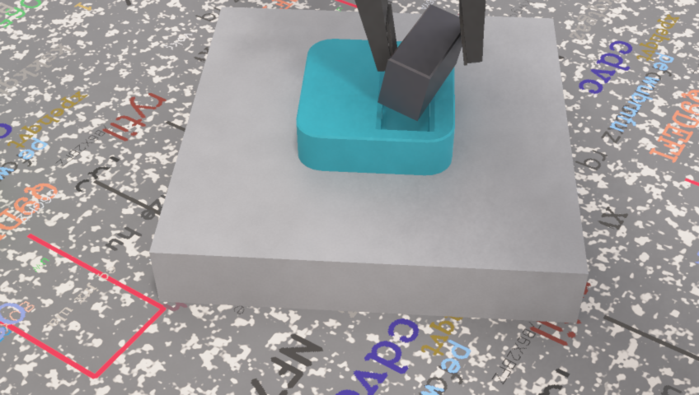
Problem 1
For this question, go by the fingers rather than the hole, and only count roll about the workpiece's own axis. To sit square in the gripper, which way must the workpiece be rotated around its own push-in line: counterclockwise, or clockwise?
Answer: It must be rotated counterclockwise, by 25 degrees.
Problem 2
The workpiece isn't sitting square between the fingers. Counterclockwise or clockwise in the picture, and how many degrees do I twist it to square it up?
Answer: Counterclockwise, 25°
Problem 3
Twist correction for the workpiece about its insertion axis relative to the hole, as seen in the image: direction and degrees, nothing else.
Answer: counterclockwise 22°
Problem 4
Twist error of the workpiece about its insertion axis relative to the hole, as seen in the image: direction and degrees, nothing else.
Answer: clockwise 22°
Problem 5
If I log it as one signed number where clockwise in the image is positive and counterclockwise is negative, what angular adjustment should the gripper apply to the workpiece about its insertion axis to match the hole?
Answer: -22°
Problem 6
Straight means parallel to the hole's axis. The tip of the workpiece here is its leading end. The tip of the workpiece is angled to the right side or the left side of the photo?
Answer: It is angled to the left side.
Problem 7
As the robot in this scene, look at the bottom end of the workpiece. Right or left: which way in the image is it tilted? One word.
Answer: left
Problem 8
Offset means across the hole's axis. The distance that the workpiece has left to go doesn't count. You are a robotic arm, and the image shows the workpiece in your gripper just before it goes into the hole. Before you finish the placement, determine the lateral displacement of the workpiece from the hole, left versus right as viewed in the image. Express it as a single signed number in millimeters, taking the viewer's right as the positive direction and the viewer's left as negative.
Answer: +4 mm
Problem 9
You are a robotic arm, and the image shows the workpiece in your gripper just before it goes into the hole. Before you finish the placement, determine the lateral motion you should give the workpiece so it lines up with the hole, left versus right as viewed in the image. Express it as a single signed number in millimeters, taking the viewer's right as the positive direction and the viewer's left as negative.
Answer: -4 mm
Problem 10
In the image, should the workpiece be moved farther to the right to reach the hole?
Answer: No
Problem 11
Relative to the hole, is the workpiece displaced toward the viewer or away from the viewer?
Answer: Toward the viewer
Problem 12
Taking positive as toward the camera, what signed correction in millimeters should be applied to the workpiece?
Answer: -3 mm
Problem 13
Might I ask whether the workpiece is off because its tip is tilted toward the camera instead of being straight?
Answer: No
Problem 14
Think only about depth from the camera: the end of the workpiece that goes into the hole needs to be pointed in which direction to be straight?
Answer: Toward the camera
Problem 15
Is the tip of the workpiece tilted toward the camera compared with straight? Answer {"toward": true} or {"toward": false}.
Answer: {"toward": false}
